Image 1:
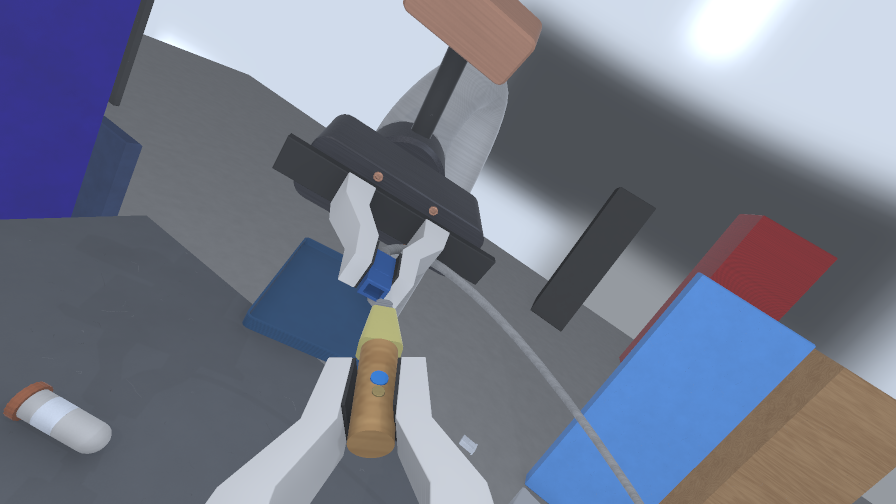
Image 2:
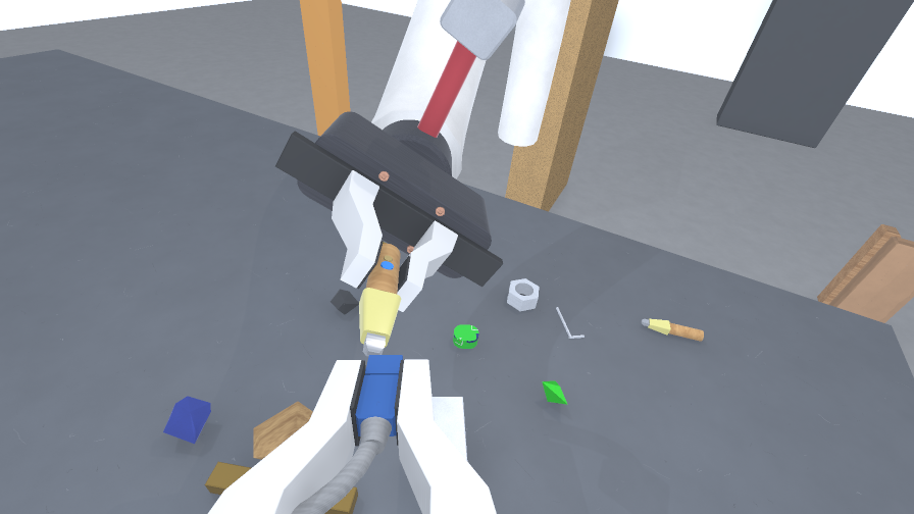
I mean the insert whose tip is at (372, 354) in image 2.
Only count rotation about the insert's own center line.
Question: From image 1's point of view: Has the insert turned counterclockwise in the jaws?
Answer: no

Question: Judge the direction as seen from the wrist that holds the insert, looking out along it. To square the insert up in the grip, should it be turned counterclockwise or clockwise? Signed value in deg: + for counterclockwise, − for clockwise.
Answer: 15.1

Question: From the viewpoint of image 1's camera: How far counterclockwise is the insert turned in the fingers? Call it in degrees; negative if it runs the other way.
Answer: -15.1

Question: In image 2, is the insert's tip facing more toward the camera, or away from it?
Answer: toward
